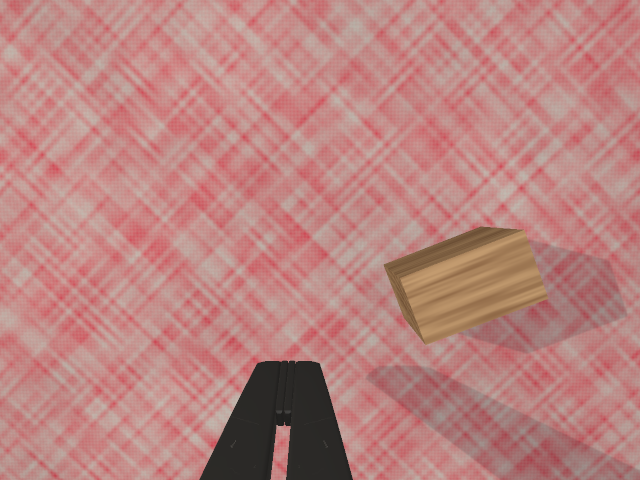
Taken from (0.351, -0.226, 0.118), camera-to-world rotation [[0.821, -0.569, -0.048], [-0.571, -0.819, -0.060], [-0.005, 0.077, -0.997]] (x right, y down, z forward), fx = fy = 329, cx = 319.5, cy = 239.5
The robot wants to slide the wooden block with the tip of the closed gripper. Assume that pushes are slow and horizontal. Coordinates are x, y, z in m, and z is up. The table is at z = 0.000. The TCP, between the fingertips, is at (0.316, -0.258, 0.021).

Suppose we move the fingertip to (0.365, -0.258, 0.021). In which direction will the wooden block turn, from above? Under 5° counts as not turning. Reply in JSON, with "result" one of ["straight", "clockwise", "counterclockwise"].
{"result": "clockwise"}

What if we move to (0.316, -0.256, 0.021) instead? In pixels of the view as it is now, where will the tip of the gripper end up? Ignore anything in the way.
(285, 362)
